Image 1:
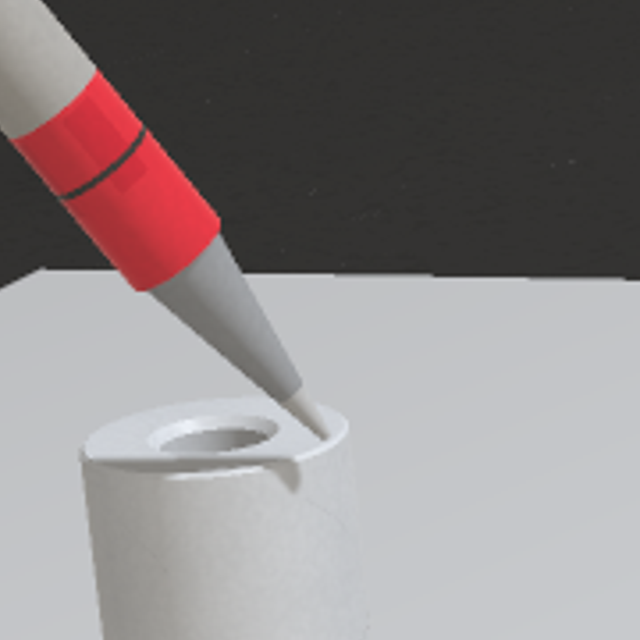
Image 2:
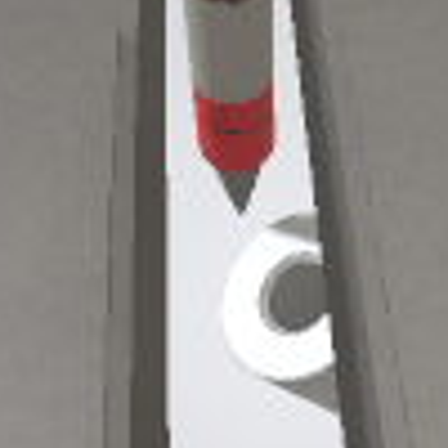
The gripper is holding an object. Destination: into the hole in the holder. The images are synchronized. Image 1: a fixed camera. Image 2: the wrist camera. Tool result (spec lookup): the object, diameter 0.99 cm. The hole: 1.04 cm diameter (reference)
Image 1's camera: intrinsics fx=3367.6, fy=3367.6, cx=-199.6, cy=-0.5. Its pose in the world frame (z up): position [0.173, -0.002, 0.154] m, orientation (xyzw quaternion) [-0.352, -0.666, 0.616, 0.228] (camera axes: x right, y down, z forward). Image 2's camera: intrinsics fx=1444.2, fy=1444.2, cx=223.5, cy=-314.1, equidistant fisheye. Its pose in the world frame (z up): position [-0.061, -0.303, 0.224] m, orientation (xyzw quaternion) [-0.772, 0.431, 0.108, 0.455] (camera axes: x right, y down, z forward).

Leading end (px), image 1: [326, 437]
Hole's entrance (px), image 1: [213, 434]
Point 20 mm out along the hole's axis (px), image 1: [188, 226]
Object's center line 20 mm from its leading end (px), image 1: [189, 270]
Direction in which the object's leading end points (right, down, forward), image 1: [0.63, 0.76, 0.15]
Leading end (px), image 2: [241, 212]
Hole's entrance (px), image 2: [296, 293]
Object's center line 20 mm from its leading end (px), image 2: [236, 146]
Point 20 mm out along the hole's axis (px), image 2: [213, 243]
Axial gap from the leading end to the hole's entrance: 0.0021 m
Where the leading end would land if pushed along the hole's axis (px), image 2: [249, 217]
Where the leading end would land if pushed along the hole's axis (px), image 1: [329, 459]
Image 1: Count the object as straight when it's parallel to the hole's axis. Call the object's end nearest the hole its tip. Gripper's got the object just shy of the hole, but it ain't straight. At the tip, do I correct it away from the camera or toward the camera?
Toward
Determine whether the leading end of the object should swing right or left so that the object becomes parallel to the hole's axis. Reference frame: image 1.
Left
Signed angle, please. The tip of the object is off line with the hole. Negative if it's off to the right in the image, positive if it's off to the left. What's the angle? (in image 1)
-31°
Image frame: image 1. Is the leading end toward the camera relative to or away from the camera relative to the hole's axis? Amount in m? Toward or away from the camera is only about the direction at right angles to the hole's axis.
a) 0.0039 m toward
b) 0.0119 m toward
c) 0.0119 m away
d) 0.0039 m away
b
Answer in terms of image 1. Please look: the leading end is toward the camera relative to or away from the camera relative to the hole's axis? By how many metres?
0.0119 m toward
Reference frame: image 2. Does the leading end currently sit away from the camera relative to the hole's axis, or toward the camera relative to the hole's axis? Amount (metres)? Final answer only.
0.0147 m away
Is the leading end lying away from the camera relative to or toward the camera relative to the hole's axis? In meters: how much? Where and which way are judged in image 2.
0.0147 m away
